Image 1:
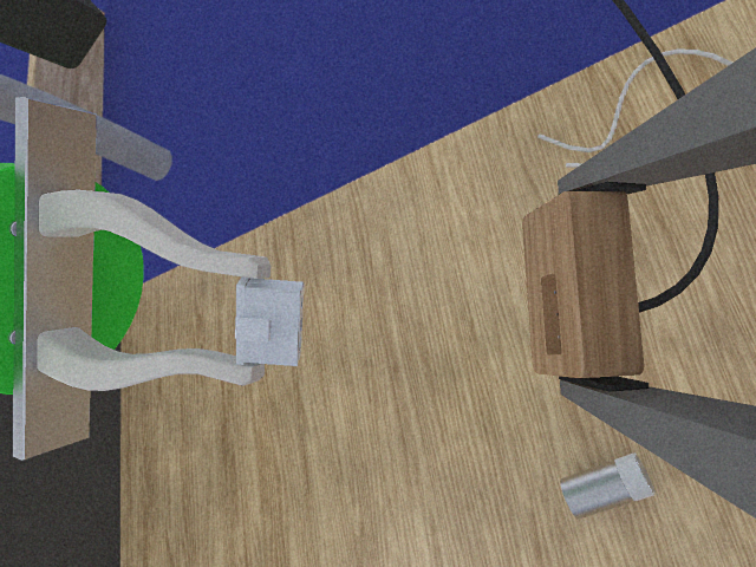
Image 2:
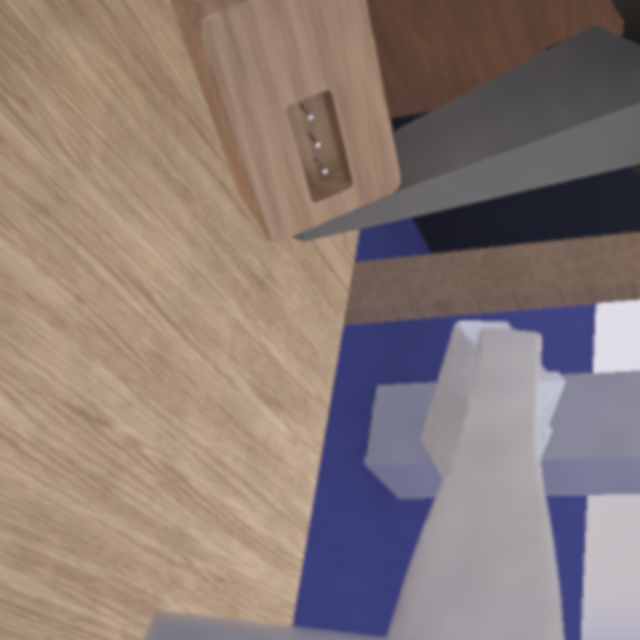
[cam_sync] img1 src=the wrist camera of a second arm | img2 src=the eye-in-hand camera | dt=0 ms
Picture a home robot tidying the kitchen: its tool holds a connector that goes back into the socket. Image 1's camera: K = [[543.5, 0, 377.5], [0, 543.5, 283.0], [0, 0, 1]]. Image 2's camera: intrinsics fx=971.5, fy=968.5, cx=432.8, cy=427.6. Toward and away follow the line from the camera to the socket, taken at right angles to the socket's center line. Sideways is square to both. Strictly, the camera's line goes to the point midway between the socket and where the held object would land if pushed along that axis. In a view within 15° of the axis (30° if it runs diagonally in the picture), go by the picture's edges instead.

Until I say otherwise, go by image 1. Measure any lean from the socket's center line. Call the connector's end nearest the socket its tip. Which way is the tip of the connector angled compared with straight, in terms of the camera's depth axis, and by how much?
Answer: Toward the camera, 5°
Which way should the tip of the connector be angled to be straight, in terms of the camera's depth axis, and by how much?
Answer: Away from the camera, 5°
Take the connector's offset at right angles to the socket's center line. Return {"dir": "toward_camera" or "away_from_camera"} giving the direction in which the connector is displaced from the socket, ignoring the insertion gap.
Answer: {"dir": "away_from_camera"}
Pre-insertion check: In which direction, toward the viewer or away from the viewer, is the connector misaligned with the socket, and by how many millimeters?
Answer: Away from the viewer, 5.9 mm
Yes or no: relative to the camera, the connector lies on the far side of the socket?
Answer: Yes
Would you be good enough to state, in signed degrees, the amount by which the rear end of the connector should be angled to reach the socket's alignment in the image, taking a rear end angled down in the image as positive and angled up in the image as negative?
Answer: +6°
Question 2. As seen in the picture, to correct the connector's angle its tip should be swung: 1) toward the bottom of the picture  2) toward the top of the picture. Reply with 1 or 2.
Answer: 2
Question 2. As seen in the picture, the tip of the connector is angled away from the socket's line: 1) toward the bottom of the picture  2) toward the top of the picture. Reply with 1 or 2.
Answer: 1
